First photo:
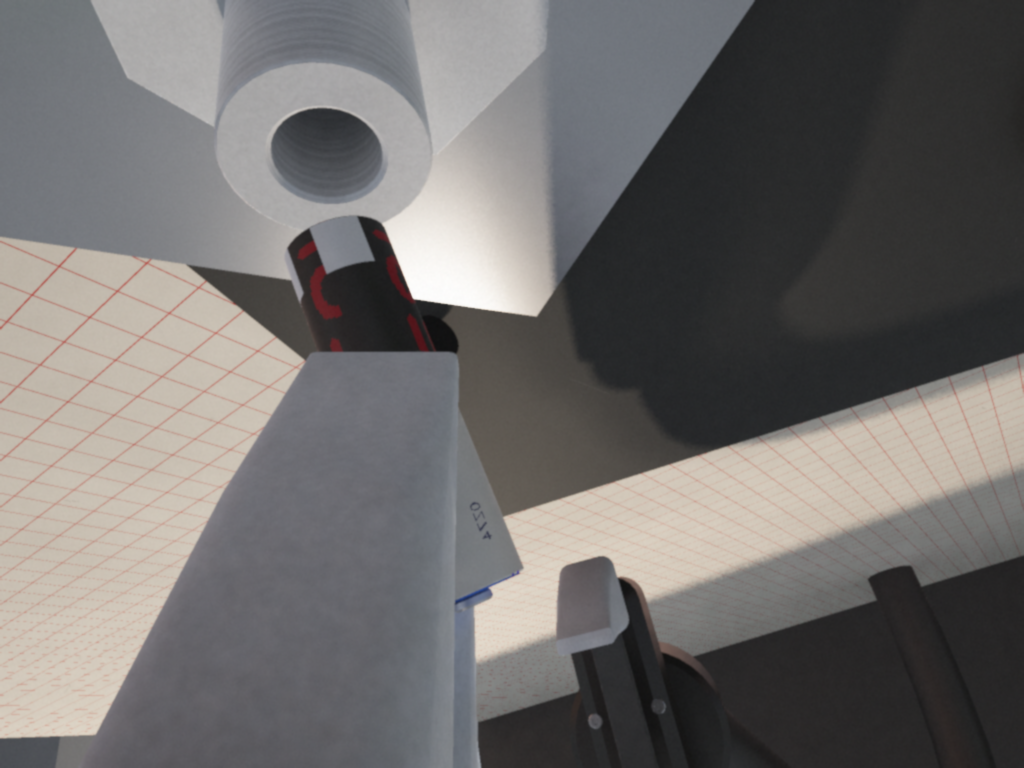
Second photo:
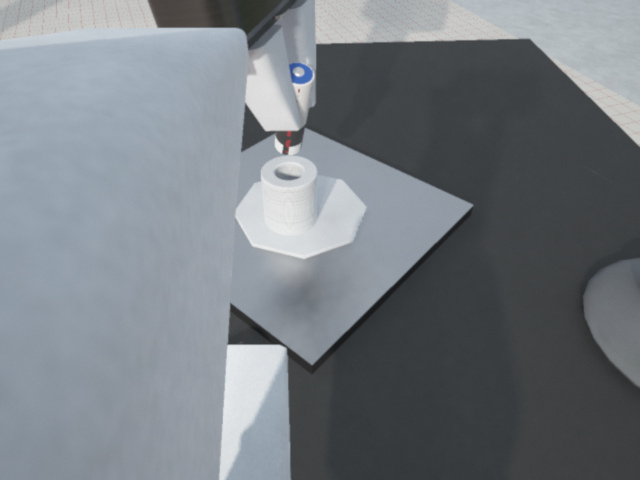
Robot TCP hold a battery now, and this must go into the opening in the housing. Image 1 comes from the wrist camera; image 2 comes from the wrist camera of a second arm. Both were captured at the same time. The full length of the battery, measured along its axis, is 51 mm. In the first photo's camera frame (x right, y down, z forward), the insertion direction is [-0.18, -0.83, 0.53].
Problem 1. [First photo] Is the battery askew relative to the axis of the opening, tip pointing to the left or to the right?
left

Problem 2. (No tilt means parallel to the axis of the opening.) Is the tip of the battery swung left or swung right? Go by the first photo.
It's swung left.

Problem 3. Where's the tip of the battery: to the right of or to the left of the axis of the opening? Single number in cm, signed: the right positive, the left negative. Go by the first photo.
0.05

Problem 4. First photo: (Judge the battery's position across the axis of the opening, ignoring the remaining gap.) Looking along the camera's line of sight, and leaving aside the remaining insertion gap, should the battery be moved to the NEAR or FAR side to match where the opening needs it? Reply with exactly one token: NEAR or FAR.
NEAR

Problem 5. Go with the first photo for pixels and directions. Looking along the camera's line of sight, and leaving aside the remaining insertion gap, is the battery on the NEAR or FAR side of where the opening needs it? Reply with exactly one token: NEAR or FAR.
FAR

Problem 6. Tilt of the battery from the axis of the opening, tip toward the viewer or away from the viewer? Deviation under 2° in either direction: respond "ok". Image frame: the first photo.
toward

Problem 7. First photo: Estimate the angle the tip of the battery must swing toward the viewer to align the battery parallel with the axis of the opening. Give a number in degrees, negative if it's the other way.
-14
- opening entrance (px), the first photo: (328, 158)
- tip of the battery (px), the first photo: (335, 244)
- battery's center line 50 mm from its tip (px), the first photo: (470, 595)
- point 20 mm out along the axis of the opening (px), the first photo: (332, 255)
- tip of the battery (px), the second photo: (288, 144)
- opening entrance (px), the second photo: (289, 170)
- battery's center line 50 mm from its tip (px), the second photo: (298, 73)
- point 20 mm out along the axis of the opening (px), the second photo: (287, 139)
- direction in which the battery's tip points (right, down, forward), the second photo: [-0.14, 0.45, 0.88]
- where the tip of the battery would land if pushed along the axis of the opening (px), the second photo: (289, 171)
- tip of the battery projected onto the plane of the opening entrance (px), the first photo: (331, 162)

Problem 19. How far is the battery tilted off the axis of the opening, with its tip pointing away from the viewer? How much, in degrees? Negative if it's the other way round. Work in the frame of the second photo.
20
